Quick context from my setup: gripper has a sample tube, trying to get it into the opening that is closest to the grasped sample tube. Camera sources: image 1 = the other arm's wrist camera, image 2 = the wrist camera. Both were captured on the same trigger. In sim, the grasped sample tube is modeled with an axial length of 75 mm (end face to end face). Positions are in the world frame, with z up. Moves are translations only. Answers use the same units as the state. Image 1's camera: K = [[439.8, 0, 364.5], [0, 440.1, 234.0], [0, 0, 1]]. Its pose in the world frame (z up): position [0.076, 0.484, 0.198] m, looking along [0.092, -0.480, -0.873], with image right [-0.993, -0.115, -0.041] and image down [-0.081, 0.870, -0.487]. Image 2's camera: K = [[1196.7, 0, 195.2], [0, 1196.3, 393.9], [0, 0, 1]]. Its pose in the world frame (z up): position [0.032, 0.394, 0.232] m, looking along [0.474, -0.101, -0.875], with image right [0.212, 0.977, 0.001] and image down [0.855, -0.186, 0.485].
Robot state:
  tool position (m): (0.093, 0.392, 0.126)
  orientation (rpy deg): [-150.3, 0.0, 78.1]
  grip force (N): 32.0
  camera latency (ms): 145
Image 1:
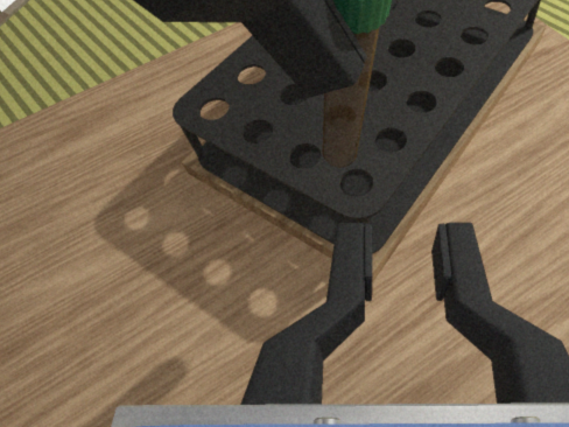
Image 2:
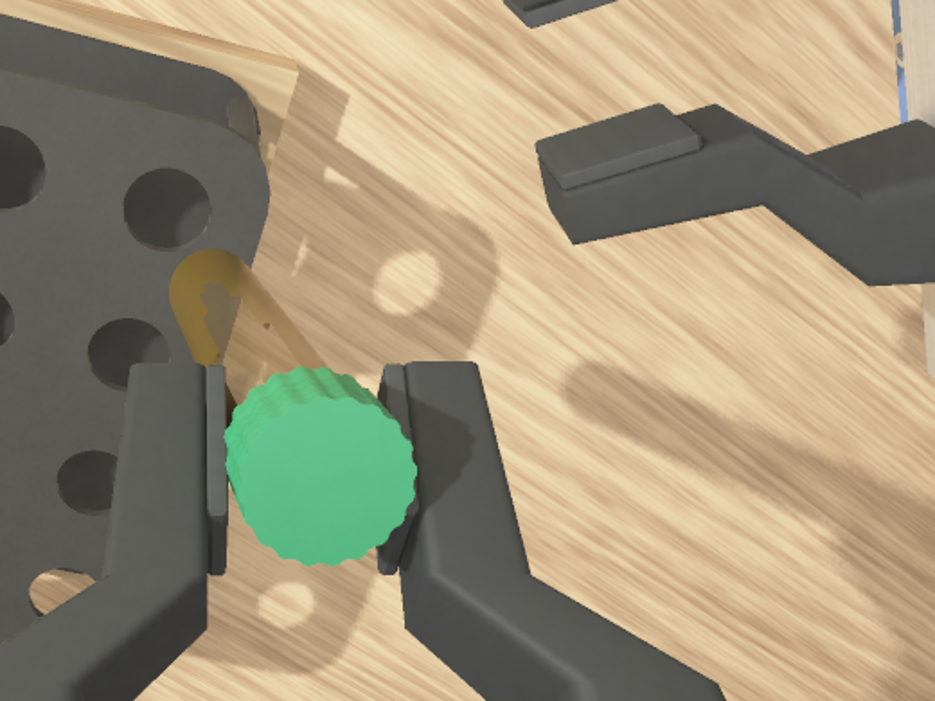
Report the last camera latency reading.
145 ms
